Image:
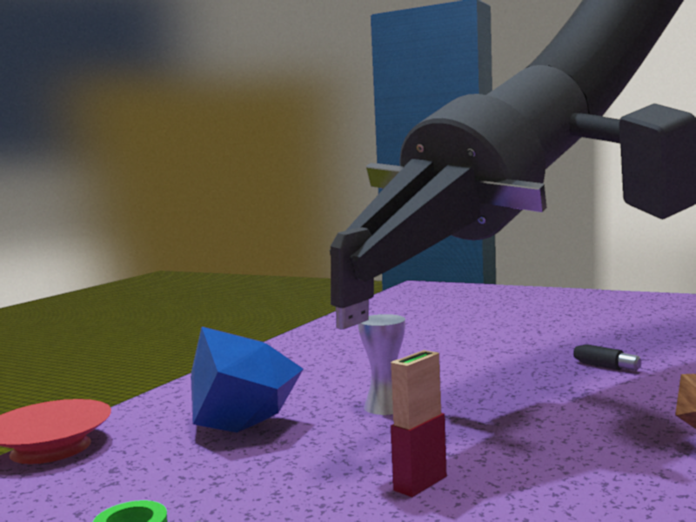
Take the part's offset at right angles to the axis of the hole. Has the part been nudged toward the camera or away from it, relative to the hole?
Away from it
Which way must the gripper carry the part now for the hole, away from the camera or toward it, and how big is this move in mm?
Toward the camera, 28.0 mm.
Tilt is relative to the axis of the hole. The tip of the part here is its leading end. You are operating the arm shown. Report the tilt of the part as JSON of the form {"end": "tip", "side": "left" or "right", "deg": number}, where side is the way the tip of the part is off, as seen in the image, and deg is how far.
{"end": "tip", "side": "left", "deg": 3}
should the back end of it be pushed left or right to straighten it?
left
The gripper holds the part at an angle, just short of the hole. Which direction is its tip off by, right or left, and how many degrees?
Left, 3 degrees
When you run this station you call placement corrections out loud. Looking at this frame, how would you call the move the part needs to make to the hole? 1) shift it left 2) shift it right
2
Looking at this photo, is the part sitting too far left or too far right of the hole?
It's sitting too far left.
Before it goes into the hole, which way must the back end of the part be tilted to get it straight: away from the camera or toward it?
The back end must be tilted 7° away from the camera.
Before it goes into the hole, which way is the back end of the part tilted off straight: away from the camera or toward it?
The back end is tilted 7° toward the camera.
